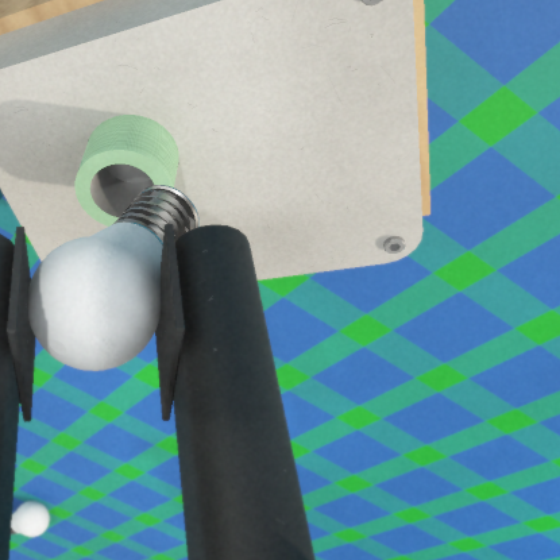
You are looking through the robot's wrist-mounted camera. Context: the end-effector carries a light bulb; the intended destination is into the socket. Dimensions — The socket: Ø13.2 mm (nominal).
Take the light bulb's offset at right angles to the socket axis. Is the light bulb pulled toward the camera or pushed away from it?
pulled
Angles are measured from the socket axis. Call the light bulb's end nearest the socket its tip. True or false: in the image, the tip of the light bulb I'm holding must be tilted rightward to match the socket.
False
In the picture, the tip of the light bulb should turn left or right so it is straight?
left
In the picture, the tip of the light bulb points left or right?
right
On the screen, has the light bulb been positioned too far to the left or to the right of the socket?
It has been positioned too far to the right.
